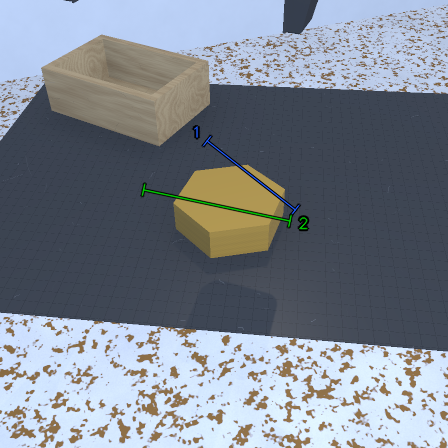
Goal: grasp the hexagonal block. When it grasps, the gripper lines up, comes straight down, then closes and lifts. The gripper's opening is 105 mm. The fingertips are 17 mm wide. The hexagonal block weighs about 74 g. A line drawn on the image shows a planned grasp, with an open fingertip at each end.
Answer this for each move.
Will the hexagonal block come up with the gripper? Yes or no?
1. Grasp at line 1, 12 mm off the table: No
